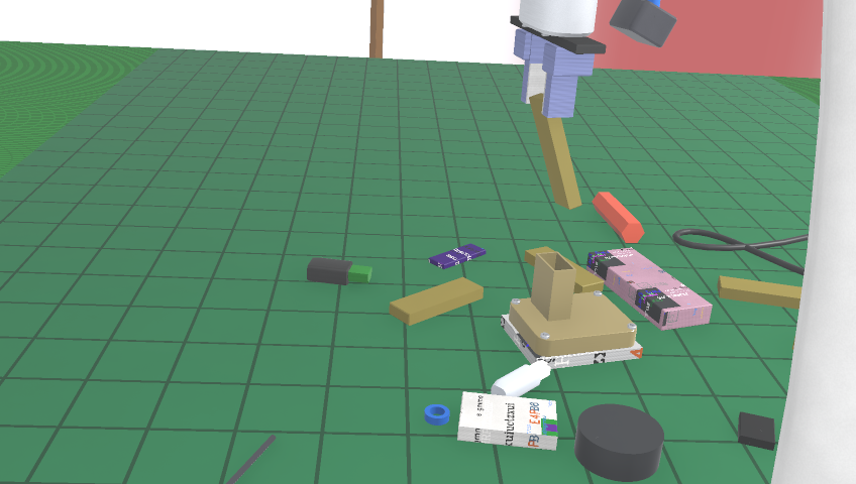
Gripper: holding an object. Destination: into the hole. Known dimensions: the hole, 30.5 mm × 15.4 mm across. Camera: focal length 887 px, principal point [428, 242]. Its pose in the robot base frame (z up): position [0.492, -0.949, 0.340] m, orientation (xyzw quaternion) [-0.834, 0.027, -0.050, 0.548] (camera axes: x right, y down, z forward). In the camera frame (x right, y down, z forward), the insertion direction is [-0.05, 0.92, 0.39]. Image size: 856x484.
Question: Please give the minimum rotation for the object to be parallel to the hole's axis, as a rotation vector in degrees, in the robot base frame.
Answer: [6, 19, 0]
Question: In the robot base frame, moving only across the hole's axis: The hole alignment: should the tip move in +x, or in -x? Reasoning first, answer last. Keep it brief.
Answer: Move right ≈ -4.2 mm, along [0.96, -0.28, 0.00]
Move away from the camera ≈ -0.8 mm, along [0.28, 0.96, 0.00]
x: -4.2 × 0.96 + -0.8 × 0.28 = -4.3 mm
Answer: -x
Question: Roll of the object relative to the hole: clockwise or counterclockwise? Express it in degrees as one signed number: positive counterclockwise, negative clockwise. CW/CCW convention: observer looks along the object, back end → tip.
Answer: 0
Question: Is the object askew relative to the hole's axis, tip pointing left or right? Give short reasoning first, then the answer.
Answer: Tip at [568, 204]
50 mm back along its center line: [552, 141]
If it were straight, that would be at [576, 139]
The difference has a component of 23.4 px left
At about 1.4 px/mm, that's 23.4 / 1.4 = 16.7 mm
Its back end leans asin(16.7 / 50) = 20° that way, so its tip points right
Answer: Right
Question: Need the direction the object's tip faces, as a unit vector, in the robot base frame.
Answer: [0.32, -0.11, -0.94]
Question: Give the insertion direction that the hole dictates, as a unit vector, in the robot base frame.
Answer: [0.00, 0.00, -1.00]
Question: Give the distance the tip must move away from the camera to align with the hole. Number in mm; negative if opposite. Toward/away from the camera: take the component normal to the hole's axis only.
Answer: -0.8
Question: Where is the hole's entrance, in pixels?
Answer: [555, 261]
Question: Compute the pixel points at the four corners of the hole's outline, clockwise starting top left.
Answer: [538, 254], [556, 252], [573, 268], [555, 270]
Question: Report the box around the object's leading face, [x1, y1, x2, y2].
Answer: [556, 199, 580, 209]
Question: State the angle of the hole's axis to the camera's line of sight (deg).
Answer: 66
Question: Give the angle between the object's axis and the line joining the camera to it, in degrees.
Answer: 72
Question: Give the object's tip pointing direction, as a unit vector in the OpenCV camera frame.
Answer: [0.28, 0.91, 0.31]
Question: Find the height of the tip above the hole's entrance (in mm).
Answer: 46.6
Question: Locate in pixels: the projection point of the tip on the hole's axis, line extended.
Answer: [562, 204]
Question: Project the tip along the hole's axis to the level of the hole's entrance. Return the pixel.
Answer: [561, 261]
